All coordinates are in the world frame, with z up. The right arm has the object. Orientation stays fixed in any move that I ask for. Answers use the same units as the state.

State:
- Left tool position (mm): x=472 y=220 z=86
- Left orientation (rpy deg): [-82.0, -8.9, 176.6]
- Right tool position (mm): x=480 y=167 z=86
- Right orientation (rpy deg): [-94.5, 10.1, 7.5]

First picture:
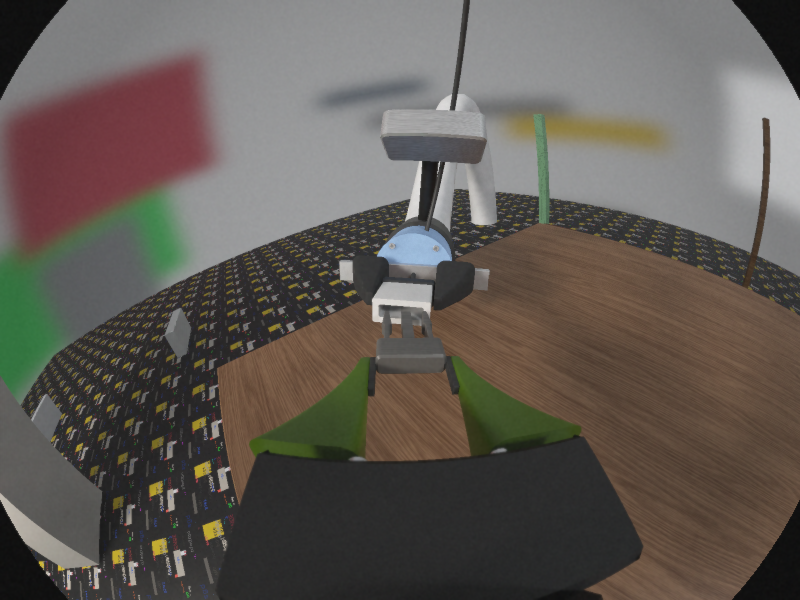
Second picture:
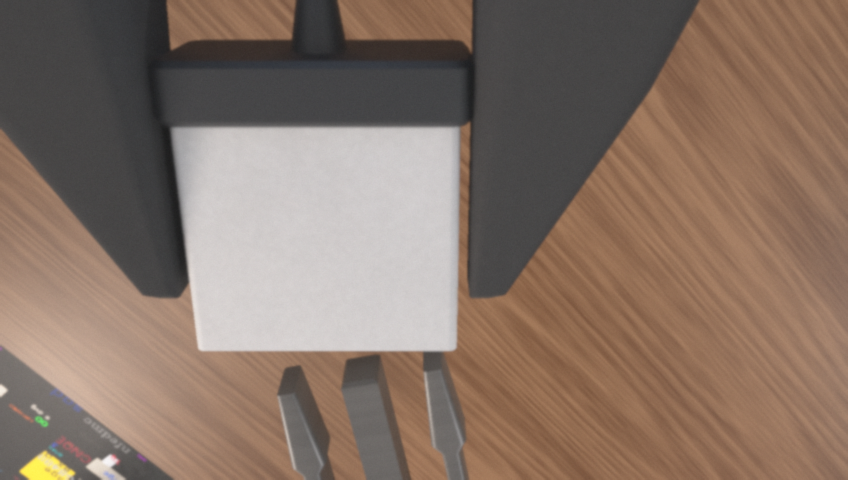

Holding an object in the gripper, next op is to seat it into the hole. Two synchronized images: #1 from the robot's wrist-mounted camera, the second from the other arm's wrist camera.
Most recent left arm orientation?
[-82.0, -8.9, 176.6]
